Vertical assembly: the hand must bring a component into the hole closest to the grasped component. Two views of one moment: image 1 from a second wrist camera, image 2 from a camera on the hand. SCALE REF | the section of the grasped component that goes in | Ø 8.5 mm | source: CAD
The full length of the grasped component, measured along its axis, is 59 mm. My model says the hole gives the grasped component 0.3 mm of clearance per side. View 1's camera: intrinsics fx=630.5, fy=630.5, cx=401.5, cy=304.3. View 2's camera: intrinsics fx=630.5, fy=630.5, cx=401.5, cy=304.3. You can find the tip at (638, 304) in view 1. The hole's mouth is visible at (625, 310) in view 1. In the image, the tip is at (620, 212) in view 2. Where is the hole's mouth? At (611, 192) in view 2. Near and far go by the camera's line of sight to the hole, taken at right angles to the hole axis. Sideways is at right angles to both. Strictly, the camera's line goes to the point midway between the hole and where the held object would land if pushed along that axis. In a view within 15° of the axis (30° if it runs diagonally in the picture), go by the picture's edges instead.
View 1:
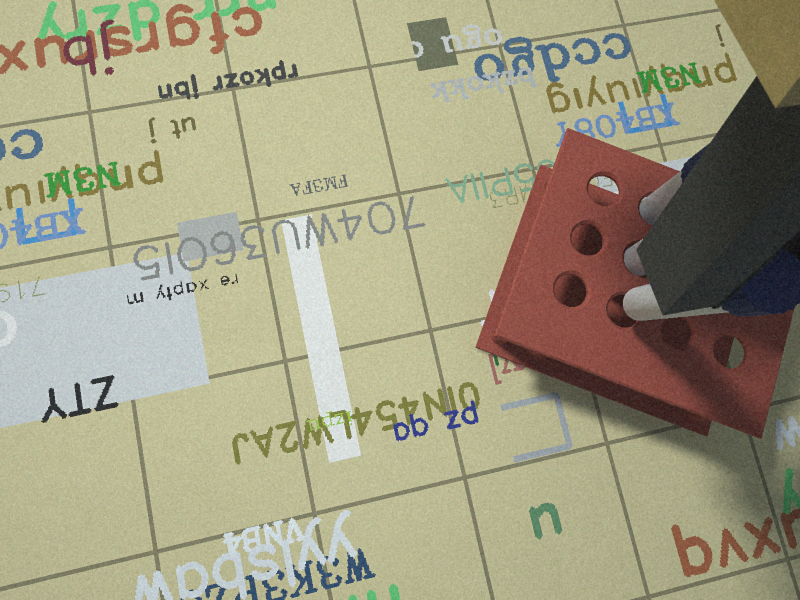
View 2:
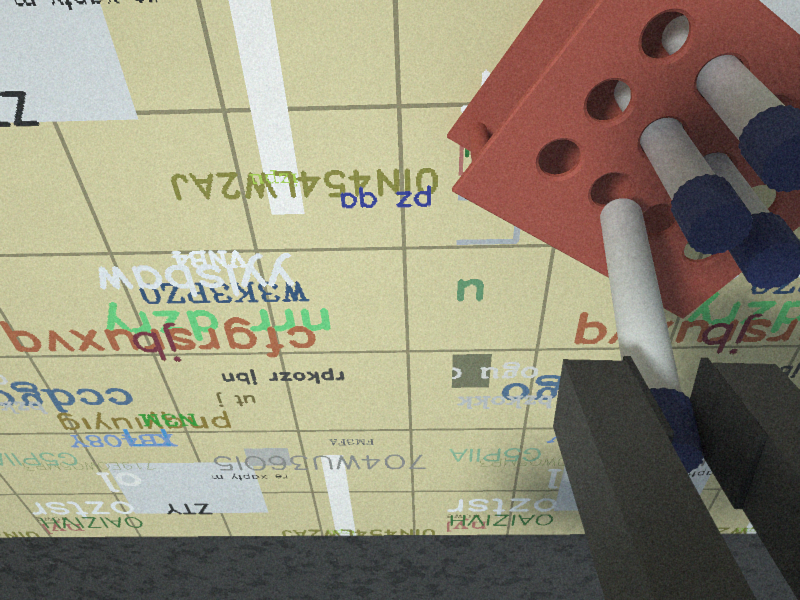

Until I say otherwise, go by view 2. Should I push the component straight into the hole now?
Not yet. Tilt the component's back end 8° right and 2° toward the camera, pivoting on its tip. Then guide it straight in.
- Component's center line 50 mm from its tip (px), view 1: (745, 285)
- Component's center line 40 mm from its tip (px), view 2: (647, 362)
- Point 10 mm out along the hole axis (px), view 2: (623, 217)
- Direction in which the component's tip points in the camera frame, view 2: [0.11, -0.74, 0.67]
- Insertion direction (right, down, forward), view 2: [0.01, -0.67, 0.74]
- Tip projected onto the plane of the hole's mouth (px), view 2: (611, 191)
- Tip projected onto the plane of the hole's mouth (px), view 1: (624, 309)
